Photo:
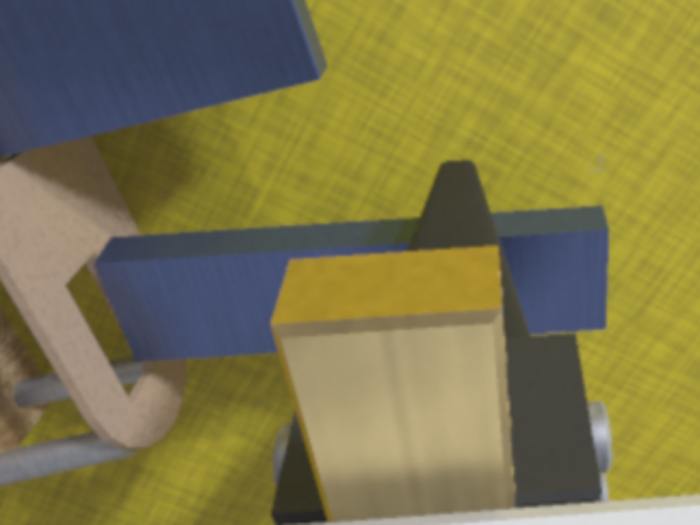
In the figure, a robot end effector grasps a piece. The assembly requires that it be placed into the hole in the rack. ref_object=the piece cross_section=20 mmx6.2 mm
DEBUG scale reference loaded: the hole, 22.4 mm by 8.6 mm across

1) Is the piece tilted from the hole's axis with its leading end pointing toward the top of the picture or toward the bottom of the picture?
Up
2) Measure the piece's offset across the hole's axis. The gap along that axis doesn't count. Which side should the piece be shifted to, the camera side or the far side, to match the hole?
The far side, 1.0 mm.
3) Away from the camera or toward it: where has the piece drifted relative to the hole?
Toward it
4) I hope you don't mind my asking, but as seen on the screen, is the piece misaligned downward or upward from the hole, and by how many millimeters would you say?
Upward, 3.9 mm
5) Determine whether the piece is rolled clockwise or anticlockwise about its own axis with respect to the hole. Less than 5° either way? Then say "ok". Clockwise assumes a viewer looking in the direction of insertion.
Anticlockwise
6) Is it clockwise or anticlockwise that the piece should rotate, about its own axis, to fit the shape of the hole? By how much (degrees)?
9° clockwise
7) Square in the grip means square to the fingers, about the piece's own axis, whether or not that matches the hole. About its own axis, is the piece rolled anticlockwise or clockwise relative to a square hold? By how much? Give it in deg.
0°
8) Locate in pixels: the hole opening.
x=111, y=329
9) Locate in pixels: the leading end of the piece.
x=122, y=301
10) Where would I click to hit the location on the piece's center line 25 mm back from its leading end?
x=286, y=290
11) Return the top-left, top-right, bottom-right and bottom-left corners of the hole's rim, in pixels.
x=91, y=254, x=152, y=368, x=131, y=404, x=64, y=284
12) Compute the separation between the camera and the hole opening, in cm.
13.6 cm
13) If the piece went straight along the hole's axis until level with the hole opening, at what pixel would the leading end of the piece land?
x=103, y=305
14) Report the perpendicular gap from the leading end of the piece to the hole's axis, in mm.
4.0
